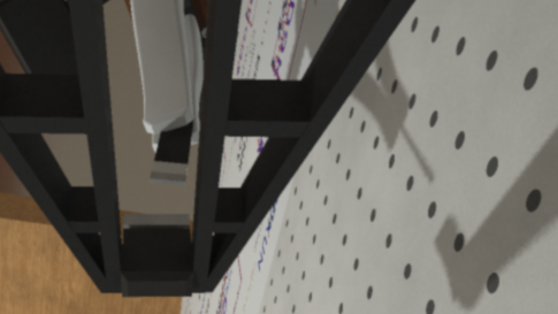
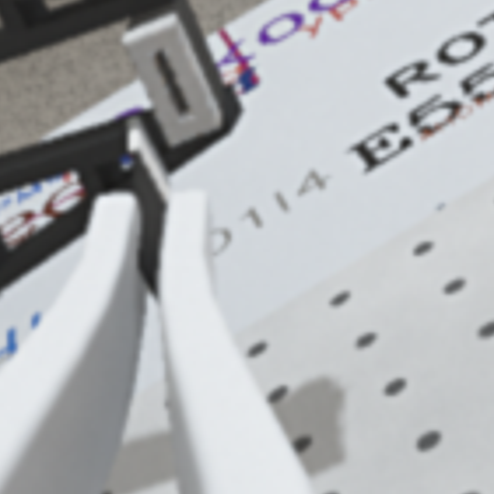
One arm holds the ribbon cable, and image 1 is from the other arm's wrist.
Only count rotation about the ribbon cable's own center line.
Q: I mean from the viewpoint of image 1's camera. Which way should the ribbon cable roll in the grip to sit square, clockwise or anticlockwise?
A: anticlockwise
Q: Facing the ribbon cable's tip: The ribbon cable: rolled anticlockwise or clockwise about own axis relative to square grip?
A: clockwise
